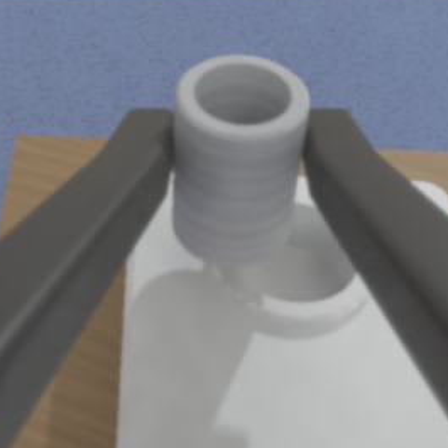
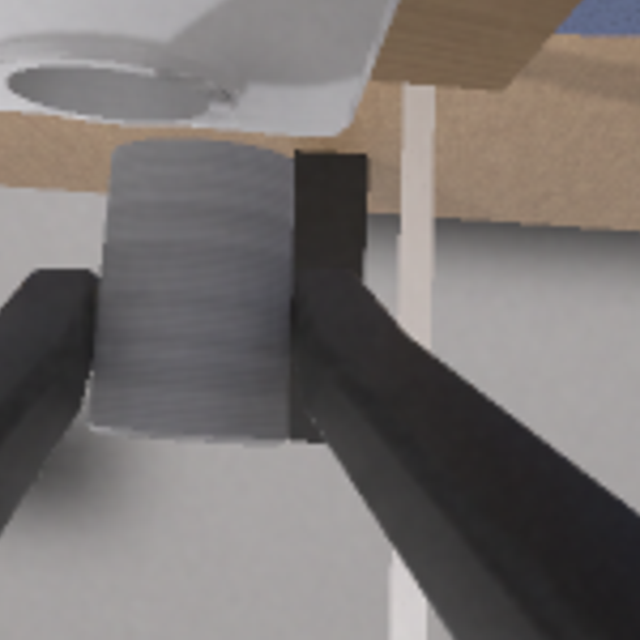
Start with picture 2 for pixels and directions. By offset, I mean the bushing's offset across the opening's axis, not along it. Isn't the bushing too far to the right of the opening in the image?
Yes
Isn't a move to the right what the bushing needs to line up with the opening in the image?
No
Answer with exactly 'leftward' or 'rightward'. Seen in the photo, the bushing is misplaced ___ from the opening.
rightward
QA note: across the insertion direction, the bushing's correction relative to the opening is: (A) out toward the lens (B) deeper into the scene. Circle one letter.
B
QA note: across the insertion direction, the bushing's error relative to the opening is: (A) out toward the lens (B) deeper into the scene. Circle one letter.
A
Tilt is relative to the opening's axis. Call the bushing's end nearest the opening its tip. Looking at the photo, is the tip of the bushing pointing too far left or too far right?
It's pointing too far left.
